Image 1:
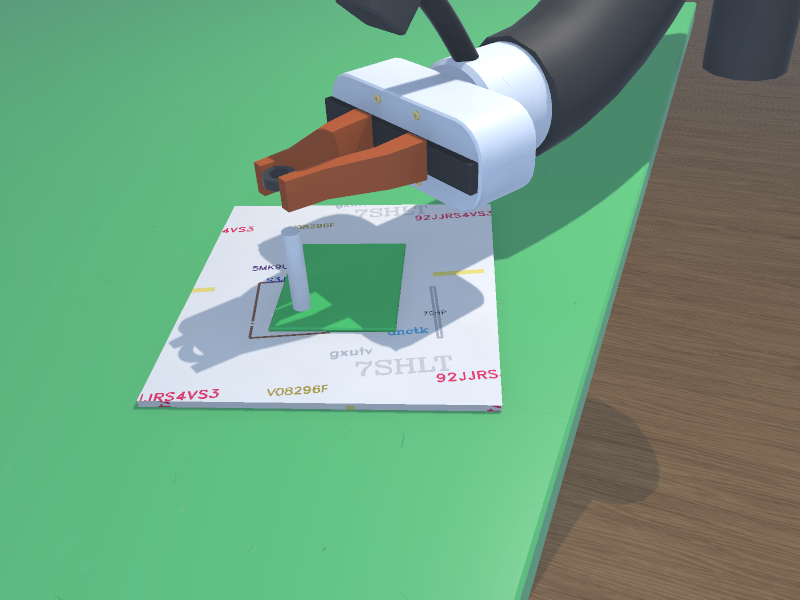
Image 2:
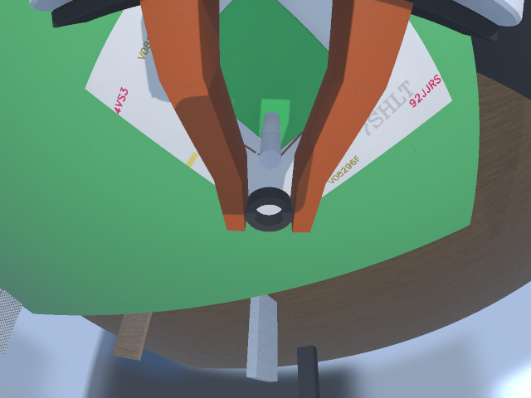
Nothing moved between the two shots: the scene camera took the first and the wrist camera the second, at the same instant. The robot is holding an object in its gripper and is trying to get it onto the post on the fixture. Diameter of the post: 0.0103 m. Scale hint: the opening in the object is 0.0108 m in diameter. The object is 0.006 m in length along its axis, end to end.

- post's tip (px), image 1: (290, 231)
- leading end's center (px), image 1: (280, 183)
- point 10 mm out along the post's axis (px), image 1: (288, 214)
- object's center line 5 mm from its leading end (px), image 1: (279, 175)
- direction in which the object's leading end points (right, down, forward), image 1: [0.03, 0.81, 0.59]
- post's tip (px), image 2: (270, 159)
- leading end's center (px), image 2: (269, 204)
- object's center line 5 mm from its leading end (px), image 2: (269, 214)
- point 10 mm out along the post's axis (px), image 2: (269, 171)
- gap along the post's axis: 29.0 mm
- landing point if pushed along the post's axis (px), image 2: (270, 163)
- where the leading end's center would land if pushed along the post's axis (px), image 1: (287, 232)
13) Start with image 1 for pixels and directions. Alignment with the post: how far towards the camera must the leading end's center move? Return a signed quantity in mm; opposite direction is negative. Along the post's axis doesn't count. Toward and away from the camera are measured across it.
-0.8
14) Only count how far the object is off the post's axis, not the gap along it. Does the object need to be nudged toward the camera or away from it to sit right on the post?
Away from it
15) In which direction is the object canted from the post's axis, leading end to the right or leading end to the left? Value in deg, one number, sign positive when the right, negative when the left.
-1
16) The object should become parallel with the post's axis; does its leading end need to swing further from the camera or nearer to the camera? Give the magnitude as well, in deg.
1 deg nearer
